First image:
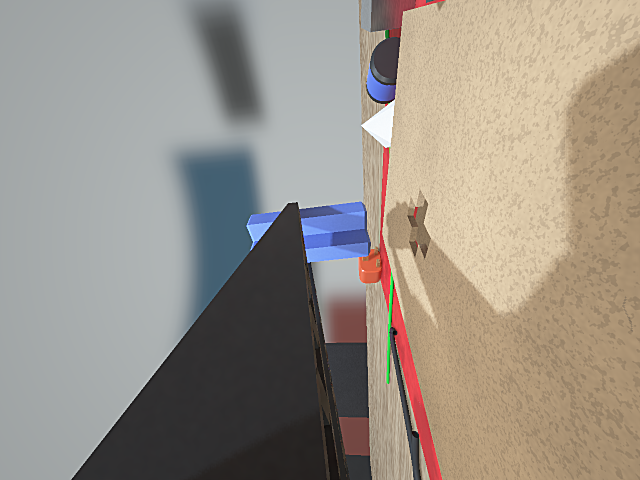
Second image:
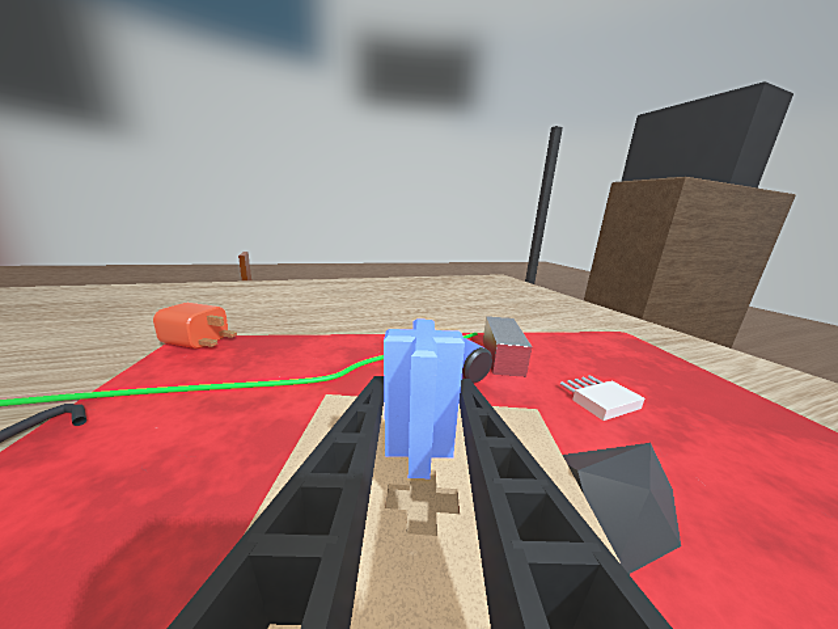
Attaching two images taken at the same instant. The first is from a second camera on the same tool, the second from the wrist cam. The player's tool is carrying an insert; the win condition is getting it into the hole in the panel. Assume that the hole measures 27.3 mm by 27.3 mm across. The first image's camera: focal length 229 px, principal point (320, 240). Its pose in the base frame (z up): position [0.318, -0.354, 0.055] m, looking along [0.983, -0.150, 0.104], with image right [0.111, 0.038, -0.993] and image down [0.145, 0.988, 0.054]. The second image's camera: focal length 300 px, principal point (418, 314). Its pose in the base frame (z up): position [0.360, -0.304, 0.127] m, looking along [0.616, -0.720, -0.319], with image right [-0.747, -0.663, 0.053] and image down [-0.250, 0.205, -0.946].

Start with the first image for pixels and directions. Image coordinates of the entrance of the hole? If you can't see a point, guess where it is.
(417, 225)
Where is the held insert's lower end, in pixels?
(365, 230)
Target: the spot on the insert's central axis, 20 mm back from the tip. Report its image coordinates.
(319, 235)
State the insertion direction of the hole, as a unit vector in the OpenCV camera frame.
[0.99, -0.05, -0.10]
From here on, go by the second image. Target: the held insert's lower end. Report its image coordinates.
(419, 451)
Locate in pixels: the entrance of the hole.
(422, 498)
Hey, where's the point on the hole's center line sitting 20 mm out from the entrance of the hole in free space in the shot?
(425, 456)
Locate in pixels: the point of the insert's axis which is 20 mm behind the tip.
(421, 407)
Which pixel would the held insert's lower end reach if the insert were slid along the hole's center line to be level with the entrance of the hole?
(416, 493)
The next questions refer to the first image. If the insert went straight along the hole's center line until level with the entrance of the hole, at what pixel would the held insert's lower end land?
(414, 227)
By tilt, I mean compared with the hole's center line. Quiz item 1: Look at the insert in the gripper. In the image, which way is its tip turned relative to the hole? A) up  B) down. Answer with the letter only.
A
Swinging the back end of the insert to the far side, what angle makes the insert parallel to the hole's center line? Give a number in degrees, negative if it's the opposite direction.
+2
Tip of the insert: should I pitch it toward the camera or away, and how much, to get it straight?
Toward, 2°
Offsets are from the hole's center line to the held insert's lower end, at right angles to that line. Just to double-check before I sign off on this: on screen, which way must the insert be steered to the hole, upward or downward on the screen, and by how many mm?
Upward, 0.7 mm
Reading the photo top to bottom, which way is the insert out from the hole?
Toward the bottom
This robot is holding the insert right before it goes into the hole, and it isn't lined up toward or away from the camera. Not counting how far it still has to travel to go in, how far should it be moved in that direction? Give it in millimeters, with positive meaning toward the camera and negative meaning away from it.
+3.1 mm
